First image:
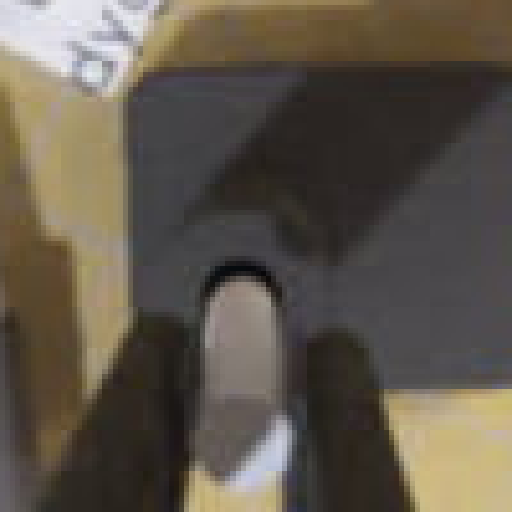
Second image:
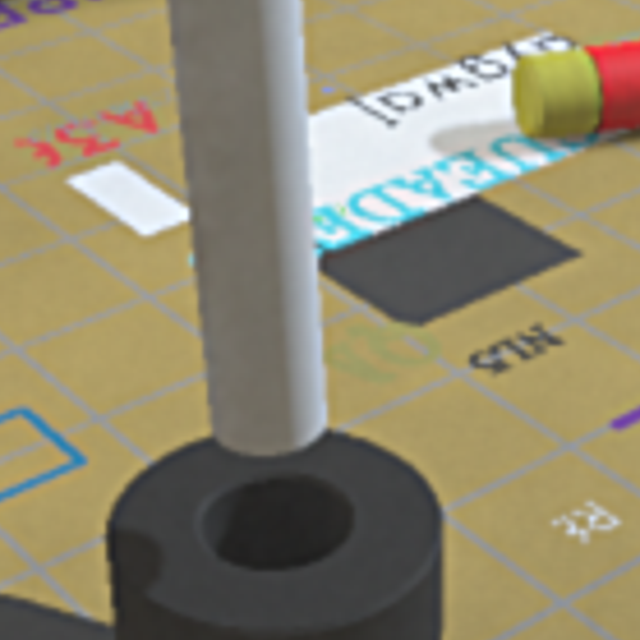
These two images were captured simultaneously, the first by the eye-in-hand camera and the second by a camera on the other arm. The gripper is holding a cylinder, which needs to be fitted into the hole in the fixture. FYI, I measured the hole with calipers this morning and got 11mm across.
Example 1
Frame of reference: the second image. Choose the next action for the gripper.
It's lined up and straight, so push it straight in.
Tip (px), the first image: (241, 310)
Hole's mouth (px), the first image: (241, 298)
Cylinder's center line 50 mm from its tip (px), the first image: (241, 403)
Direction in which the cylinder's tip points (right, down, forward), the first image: [-0.07, -0.15, 0.99]
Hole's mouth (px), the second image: (275, 519)
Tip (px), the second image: (268, 420)
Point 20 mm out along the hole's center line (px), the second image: (265, 285)
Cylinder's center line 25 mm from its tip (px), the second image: (242, 102)
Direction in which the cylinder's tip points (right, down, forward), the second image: [0.03, 0.84, 0.54]
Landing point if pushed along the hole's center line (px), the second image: (273, 519)
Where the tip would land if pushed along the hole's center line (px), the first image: (243, 298)
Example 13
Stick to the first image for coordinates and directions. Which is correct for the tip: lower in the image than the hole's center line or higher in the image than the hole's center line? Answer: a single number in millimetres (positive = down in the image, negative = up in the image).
0
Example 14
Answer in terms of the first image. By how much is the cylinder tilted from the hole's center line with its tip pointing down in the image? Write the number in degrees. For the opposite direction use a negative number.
1
